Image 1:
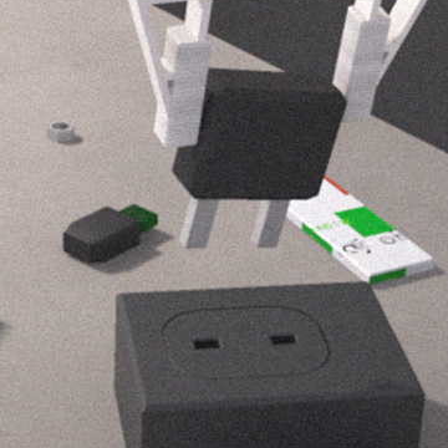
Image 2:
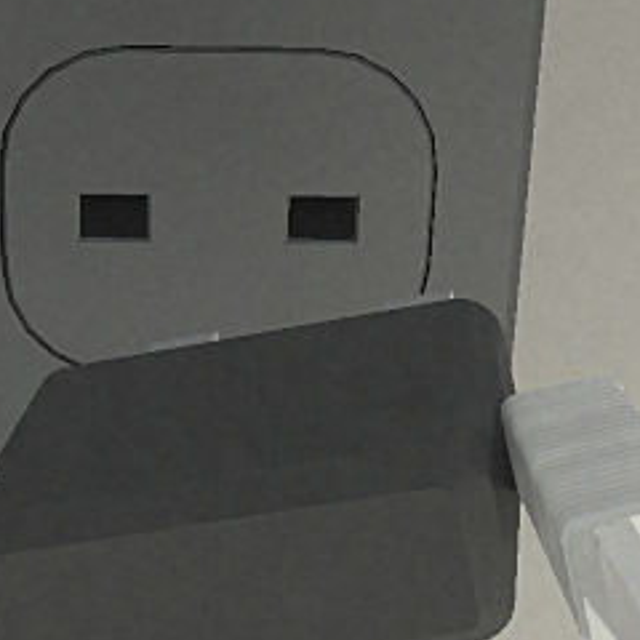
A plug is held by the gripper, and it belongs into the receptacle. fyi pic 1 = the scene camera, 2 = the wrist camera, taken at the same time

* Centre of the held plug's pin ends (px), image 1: [228, 245]
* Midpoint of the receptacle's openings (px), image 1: [245, 341]
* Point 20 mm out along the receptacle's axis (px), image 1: [250, 279]
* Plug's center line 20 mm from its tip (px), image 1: [246, 180]
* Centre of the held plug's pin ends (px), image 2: [304, 334]
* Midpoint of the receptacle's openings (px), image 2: [218, 218]
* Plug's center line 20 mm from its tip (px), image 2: [275, 423]
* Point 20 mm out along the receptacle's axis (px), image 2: [226, 289]
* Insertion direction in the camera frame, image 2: [-0.05, -0.46, 0.89]
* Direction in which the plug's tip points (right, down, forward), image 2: [0.15, -0.43, 0.89]
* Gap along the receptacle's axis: 31.2 mm
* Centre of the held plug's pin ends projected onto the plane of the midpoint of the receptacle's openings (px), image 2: [281, 218]
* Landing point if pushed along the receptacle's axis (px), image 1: [222, 342]

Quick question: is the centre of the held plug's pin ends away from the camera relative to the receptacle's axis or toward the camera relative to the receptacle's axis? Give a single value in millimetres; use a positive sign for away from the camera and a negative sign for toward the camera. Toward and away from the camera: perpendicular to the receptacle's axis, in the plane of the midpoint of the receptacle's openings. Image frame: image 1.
-1.5

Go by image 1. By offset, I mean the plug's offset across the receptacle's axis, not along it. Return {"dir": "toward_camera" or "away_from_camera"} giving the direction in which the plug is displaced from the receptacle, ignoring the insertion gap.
{"dir": "toward_camera"}

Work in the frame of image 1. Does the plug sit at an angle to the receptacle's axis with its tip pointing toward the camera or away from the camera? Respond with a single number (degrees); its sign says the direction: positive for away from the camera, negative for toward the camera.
-1

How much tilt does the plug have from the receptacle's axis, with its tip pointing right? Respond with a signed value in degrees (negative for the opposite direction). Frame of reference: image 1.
-11

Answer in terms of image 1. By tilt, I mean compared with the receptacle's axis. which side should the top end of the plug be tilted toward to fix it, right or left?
left

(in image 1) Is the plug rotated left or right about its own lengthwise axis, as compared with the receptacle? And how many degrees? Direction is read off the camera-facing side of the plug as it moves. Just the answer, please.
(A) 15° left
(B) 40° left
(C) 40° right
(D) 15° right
D

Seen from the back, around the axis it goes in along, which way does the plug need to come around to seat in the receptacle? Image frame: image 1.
Clockwise

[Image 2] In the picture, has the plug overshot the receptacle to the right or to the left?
It has overshot to the right.

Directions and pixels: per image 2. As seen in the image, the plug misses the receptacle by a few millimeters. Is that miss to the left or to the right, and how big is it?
To the right, 6.6 mm
